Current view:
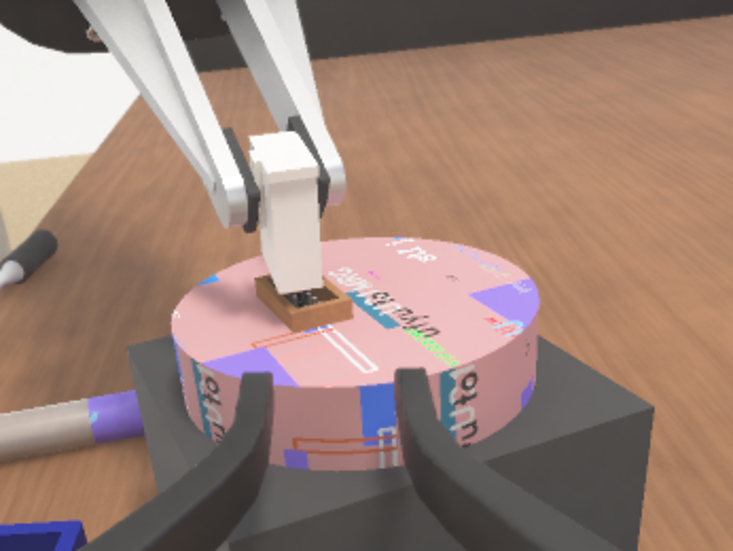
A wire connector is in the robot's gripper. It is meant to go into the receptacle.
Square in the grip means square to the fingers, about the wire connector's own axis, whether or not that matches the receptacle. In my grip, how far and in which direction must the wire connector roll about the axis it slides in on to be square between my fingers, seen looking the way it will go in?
10° counterclockwise
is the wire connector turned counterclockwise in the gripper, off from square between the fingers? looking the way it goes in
no
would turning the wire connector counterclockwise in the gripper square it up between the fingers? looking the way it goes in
yes
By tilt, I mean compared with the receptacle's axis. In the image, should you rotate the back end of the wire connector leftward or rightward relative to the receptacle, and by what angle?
Leftward, 2°
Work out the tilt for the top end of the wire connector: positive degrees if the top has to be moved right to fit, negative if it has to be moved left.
-2°
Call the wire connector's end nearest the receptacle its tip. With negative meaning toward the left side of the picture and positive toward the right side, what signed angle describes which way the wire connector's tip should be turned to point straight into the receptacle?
+2°
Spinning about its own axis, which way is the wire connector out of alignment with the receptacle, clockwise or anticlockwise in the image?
It's out clockwise.
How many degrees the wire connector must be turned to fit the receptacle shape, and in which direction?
10° counterclockwise
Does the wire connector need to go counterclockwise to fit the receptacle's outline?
Yes
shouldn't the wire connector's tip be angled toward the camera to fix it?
yes
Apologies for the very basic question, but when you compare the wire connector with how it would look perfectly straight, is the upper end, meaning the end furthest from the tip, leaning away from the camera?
No
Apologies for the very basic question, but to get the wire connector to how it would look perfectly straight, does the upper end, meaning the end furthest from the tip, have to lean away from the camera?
Yes
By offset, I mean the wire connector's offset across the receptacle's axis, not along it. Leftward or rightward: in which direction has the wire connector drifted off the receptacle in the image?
Leftward
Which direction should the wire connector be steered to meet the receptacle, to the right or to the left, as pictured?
It should be steered to the right.
